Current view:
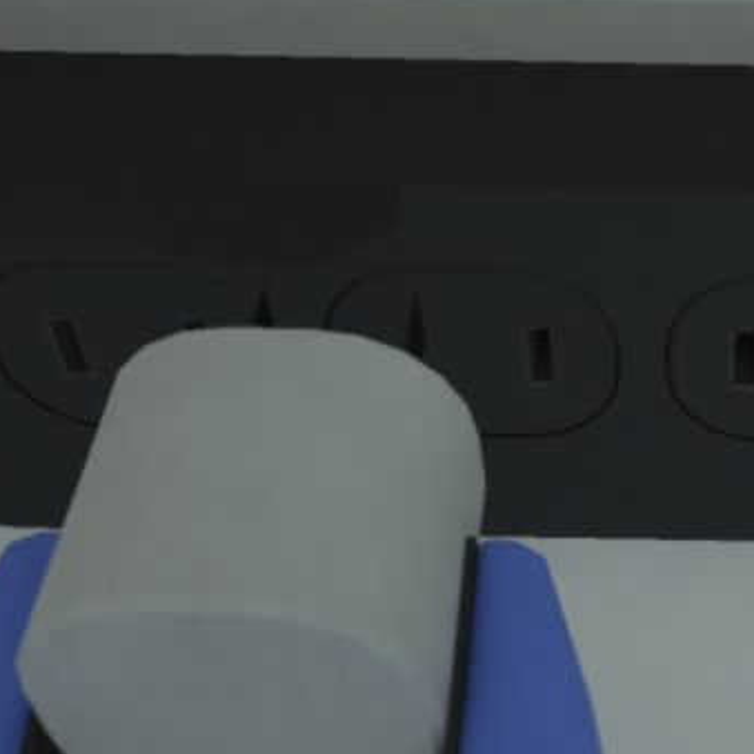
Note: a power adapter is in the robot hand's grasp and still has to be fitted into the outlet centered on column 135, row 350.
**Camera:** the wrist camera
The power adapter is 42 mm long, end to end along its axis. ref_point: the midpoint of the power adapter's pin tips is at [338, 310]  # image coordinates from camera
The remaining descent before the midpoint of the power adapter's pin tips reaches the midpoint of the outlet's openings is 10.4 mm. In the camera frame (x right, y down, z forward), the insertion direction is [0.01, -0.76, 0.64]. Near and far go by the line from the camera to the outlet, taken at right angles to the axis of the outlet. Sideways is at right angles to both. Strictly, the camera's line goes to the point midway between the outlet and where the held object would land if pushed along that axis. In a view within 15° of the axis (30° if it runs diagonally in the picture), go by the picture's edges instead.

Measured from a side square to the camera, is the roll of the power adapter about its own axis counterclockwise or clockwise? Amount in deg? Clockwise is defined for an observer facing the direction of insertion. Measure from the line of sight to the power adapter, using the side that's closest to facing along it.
counterclockwise, 19°
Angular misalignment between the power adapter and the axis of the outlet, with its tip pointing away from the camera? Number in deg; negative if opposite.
0
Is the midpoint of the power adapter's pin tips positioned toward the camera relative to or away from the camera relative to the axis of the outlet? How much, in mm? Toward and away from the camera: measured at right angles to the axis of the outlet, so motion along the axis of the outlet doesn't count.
toward, 23.5 mm
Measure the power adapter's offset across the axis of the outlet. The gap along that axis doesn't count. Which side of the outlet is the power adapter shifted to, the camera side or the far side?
The camera side, 23.5 mm.
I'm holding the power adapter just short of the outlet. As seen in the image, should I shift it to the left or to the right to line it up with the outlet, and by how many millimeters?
To the left, 15.6 mm
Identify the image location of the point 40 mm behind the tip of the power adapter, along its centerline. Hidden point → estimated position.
[241, 706]
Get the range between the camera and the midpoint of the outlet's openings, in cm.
16.7 cm
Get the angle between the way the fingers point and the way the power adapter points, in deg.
11°
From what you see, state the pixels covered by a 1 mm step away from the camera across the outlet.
7.1
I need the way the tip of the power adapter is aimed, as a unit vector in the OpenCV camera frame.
[0.01, -0.76, 0.64]
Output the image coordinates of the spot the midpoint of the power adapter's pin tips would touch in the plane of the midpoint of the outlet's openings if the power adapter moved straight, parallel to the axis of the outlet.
[357, 230]
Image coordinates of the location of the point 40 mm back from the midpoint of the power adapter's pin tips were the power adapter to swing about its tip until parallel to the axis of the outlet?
[243, 706]
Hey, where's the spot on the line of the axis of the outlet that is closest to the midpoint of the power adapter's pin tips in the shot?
[107, 430]
